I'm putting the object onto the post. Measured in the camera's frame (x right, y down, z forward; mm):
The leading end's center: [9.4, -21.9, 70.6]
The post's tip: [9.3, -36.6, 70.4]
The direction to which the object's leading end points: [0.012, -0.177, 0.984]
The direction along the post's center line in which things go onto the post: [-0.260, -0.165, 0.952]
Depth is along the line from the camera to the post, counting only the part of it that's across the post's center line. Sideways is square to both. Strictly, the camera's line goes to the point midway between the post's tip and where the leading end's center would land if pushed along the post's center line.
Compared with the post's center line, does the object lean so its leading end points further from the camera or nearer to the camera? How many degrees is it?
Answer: 13.8° further

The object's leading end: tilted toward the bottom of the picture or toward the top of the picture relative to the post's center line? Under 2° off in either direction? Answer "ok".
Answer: down

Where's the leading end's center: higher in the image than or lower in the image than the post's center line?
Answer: lower
